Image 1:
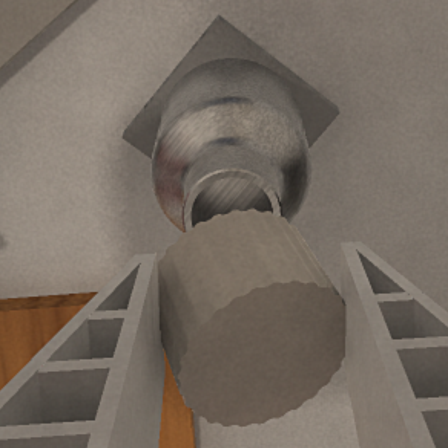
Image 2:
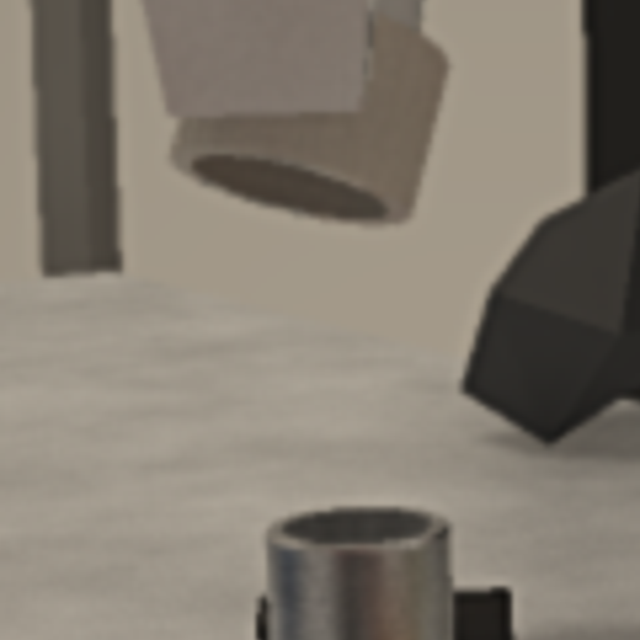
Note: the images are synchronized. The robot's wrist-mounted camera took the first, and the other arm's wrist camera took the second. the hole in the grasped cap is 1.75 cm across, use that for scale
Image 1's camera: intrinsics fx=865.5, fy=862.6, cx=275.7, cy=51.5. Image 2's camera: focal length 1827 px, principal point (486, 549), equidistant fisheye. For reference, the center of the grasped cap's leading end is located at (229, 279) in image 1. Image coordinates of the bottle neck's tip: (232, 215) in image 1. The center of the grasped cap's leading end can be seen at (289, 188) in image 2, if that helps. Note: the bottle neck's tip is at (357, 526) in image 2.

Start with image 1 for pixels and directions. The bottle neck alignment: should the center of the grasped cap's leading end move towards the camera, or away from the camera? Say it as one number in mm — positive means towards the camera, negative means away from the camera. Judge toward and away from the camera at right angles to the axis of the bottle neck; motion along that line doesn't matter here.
-5
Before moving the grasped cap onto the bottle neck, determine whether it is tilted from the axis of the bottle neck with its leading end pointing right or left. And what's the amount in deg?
18 degrees left
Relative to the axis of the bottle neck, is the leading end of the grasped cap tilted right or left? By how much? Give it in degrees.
18 degrees left
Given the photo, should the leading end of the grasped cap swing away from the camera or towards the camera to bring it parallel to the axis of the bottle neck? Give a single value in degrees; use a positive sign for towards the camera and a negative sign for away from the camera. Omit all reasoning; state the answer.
-12
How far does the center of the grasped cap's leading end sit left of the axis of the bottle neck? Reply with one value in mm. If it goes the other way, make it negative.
0
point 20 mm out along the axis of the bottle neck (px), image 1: (232, 276)
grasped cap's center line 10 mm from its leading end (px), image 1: (256, 332)
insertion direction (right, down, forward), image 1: [-0.05, -0.24, 0.97]
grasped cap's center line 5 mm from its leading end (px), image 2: (304, 133)
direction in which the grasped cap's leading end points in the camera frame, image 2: [-0.23, 0.97, -0.04]
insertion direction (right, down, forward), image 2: [0.02, 0.97, 0.25]
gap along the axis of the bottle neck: 30 mm
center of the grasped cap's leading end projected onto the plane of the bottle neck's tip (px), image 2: (302, 526)
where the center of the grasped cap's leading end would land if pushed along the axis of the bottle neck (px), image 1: (229, 188)
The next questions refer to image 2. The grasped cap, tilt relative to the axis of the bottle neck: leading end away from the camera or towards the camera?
towards
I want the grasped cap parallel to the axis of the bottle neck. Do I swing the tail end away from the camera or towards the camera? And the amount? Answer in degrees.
16 degrees towards
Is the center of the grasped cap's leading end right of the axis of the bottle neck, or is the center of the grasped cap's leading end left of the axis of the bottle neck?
left
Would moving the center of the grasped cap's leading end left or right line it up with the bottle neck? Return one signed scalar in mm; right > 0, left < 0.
5
